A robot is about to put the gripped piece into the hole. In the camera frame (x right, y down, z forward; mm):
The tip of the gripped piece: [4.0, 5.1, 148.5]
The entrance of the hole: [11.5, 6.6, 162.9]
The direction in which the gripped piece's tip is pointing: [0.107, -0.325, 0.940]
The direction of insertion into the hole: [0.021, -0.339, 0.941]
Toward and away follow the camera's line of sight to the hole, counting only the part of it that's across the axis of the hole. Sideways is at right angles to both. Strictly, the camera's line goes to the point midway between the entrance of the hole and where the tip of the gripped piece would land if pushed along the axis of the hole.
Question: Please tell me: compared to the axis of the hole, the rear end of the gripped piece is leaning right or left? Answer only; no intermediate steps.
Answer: Left
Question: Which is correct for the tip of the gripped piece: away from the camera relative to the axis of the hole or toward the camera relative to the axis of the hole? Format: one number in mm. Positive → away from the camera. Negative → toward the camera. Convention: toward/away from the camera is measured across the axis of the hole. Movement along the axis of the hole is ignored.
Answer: -6.9
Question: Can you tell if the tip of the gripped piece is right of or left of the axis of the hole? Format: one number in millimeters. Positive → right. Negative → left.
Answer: -6.8
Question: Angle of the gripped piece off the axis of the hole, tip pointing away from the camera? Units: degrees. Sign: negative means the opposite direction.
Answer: 1
